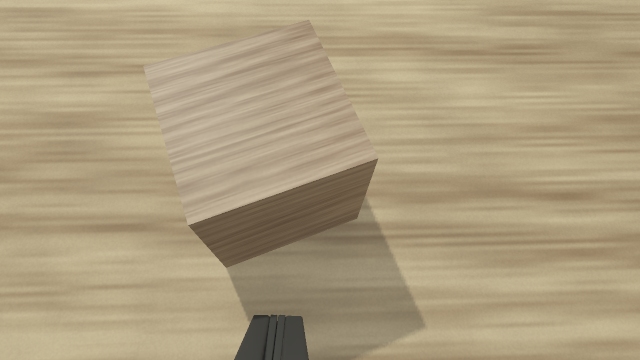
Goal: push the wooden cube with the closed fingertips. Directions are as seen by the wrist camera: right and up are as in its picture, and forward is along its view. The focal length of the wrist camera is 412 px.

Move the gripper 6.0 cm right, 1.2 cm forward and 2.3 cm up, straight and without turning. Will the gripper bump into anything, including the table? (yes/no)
no
